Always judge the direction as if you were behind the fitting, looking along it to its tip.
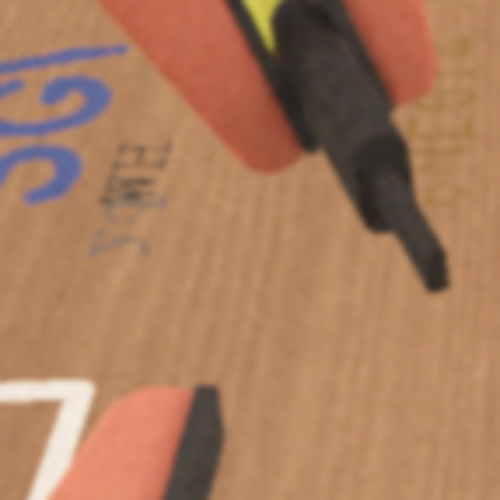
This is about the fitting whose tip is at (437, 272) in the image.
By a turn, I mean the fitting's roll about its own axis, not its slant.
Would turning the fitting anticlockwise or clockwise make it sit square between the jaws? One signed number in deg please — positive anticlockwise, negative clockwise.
-14
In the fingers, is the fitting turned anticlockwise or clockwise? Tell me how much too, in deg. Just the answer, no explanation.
anticlockwise, 14°
